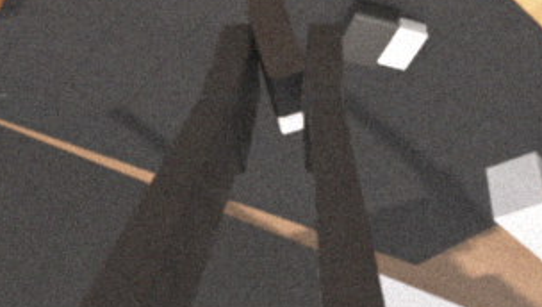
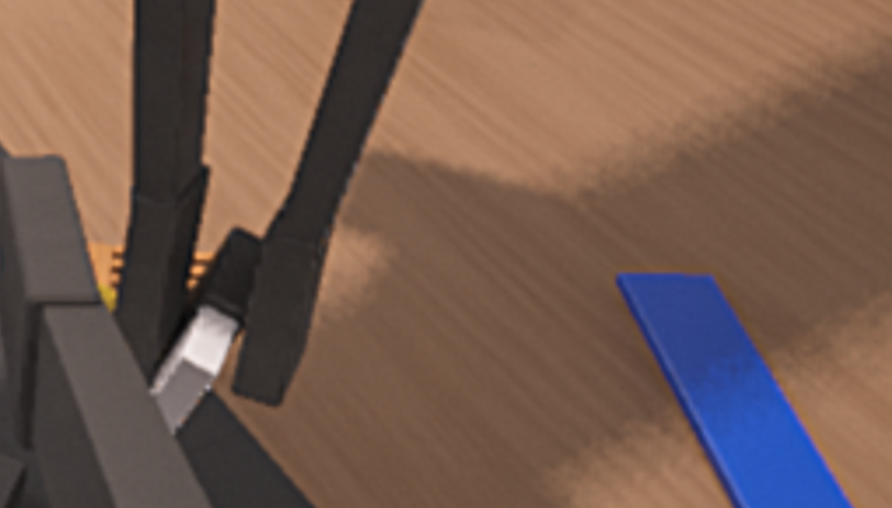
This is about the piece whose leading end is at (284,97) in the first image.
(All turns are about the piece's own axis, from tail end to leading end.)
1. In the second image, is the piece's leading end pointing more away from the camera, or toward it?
Toward

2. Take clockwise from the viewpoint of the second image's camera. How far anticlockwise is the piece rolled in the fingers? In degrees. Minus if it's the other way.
-18
